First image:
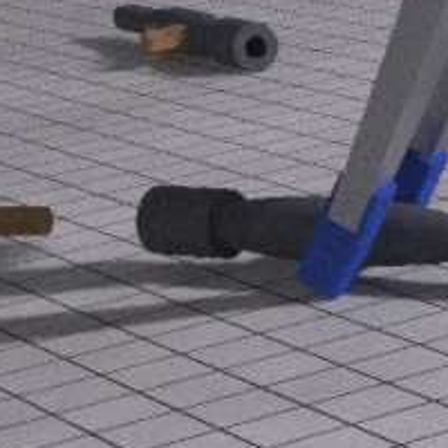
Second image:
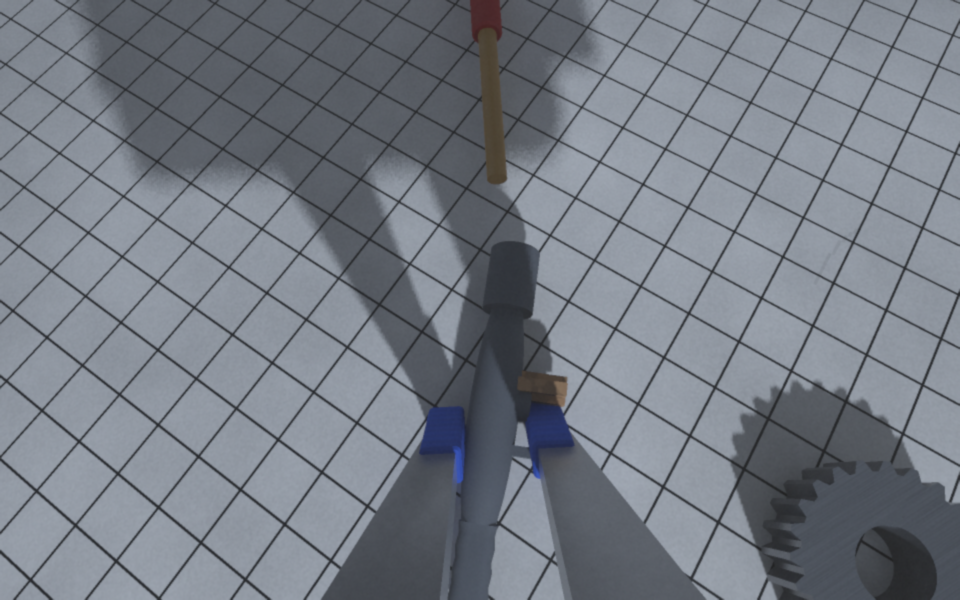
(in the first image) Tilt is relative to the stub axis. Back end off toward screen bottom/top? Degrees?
Toward screen bottom, 3°

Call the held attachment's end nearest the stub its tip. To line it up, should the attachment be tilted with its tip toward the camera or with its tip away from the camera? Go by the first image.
Tilt it 11° with its tip toward the camera.

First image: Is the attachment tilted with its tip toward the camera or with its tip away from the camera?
It's tilted 11° with its tip away from the camera.

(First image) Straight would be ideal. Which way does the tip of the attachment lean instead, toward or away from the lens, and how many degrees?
Away from the lens, 11°

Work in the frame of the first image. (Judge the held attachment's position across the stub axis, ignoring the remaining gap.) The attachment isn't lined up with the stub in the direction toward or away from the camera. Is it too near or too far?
Too far
